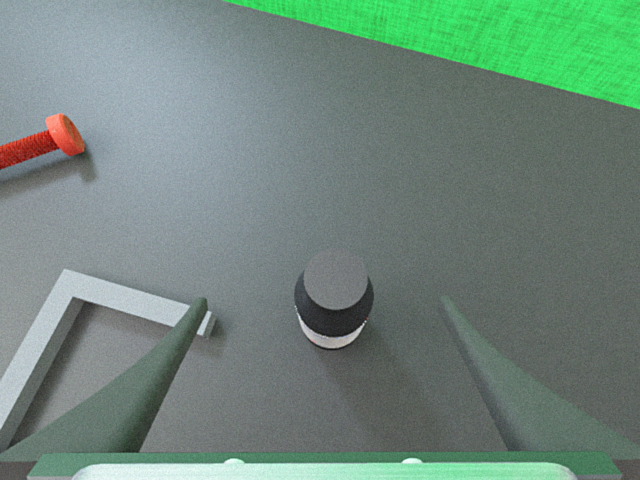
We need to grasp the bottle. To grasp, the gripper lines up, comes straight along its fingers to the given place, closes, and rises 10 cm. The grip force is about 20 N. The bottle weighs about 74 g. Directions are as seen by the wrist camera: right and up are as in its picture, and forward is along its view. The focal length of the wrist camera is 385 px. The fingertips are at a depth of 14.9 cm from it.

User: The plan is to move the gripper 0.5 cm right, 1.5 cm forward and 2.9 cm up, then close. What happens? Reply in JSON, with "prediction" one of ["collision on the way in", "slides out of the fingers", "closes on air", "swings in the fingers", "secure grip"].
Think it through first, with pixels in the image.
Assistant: Open fingertips: (229, 230) and (437, 229)
Their height above the table: 10.6 cm
Way in: clear.
Between the pads: nothing. They close 1.3 cm to the side of it.
Answer: {"prediction": "closes on air"}

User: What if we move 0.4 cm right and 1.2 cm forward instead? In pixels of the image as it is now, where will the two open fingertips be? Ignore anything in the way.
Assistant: (225, 299) and (437, 298)

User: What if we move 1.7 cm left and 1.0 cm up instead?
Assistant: (164, 279) and (393, 278)

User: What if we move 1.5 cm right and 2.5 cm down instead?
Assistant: (247, 369) and (477, 368)

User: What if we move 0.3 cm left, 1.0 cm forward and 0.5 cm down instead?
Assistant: (207, 313) and (422, 312)

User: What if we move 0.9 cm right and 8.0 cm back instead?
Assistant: (127, 378) and (625, 376)

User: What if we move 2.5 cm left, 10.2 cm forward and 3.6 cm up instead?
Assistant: (214, 223) and (350, 222)

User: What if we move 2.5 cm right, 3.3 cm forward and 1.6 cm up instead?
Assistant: (280, 257) and (469, 256)

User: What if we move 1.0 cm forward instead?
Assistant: (214, 300) and (429, 298)
